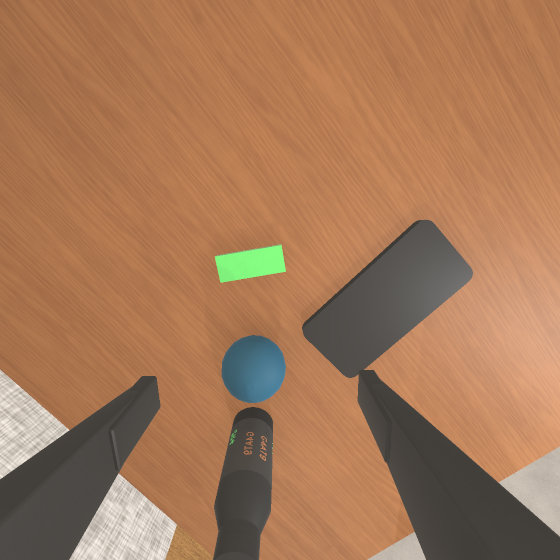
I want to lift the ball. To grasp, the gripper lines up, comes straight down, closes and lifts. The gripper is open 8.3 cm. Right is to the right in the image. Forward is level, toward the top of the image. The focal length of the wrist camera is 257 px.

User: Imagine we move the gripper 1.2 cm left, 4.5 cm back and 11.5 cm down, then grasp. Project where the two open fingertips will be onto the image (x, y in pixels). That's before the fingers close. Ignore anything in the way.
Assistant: (209, 356) and (302, 353)

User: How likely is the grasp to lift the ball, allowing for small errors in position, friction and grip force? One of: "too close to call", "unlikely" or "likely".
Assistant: likely

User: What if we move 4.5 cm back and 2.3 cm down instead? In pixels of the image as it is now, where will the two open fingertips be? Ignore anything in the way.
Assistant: (186, 437) and (339, 433)

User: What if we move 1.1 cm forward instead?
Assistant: (156, 368) and (359, 362)

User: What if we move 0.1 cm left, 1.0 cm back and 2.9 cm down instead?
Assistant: (184, 373) and (338, 369)

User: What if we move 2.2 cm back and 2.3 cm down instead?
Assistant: (183, 400) and (341, 396)

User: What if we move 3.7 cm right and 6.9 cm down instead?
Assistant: (259, 327) and (381, 324)

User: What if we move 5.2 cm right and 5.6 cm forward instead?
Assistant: (284, 258) and (505, 252)

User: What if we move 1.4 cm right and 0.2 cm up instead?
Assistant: (191, 395) and (394, 389)

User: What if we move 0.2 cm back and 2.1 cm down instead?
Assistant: (178, 369) and (344, 364)
